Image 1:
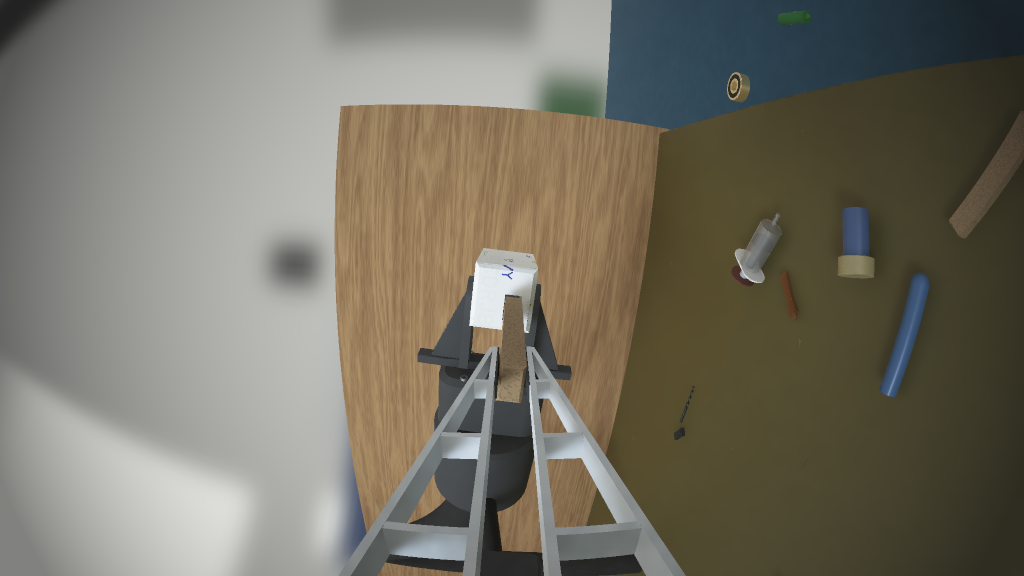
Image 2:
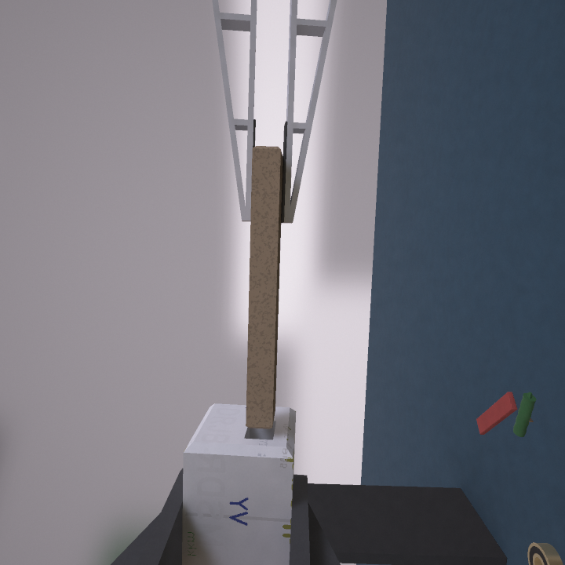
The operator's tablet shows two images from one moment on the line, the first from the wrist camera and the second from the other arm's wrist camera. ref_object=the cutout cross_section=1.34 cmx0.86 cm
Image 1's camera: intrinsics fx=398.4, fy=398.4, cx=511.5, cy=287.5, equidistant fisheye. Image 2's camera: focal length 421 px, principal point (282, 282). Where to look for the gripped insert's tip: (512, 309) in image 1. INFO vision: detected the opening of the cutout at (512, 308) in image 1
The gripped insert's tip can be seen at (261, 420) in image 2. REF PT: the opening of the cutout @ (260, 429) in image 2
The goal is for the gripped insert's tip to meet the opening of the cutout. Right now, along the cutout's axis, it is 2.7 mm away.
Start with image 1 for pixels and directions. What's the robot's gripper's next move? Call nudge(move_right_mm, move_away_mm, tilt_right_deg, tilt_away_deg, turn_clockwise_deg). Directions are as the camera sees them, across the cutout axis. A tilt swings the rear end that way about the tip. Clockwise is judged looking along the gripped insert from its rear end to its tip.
nudge(0.0, 0.2, 0, 0, 0)

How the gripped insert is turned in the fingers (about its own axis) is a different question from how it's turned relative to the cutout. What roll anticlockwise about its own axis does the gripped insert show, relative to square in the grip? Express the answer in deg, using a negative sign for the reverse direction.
-7
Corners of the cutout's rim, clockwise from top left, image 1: (505, 294), (522, 296), (518, 321), (502, 319)
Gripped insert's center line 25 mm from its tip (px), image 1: (511, 325)
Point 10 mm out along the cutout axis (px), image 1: (512, 313)
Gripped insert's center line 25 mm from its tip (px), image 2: (263, 341)
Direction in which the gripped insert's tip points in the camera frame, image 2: [-0.03, 0.99, 0.10]
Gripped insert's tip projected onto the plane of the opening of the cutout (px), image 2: (260, 428)
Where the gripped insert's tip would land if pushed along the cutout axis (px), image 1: (512, 307)

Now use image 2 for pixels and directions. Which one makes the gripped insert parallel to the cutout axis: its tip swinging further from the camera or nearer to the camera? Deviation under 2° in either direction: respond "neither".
neither

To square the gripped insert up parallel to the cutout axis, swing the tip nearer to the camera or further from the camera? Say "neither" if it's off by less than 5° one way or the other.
neither
